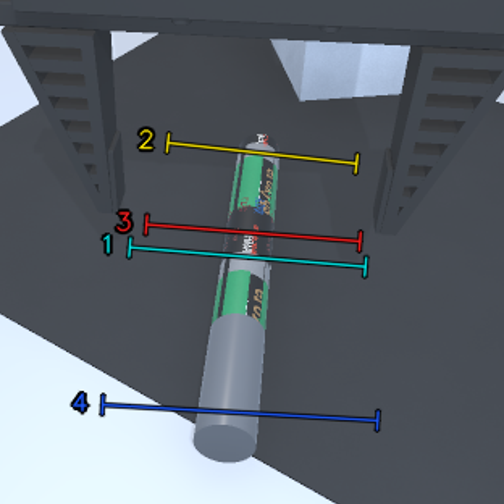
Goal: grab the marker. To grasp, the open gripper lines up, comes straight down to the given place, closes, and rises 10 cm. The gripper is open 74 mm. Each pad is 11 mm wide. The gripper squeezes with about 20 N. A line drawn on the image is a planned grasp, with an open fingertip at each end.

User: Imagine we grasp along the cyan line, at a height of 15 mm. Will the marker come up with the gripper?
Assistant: No.
